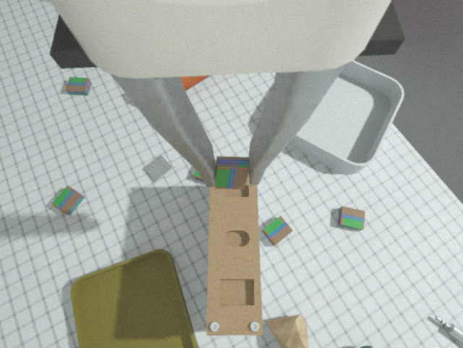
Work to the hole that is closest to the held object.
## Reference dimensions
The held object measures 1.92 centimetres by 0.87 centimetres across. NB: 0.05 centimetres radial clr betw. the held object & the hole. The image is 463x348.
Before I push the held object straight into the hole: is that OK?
Not yet. Tilt the held object's tail end 5° left and 15° closer to the camera, pivoting on its leading end. Shift the held object 5.3 mm right and 7.3 mm farther from the camera. Then guide it straight in.
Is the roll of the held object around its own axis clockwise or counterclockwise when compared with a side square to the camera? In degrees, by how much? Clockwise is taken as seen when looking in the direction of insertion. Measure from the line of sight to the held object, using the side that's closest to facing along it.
12° counterclockwise
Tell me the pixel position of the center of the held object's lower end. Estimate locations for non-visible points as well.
(229, 183)
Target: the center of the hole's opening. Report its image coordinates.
(236, 191)
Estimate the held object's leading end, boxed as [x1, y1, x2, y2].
[215, 178, 243, 188]
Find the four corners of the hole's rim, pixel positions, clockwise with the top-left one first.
(223, 185), (248, 185), (248, 197), (223, 197)
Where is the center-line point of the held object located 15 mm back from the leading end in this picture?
(231, 170)
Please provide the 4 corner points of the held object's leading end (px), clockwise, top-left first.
(215, 178), (242, 178), (243, 188), (215, 188)
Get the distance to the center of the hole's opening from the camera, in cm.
22.5 cm
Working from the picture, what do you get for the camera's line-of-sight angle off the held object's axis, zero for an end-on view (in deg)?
33
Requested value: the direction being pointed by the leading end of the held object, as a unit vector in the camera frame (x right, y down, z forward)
[-0.11, 0.57, 0.82]
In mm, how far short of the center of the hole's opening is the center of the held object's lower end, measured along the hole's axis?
Unclear from this far: roughly 36 to 60 mm. A closer look would help.
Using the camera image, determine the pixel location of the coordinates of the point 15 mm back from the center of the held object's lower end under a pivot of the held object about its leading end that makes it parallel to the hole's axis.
(229, 175)
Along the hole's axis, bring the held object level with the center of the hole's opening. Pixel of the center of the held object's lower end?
(229, 199)
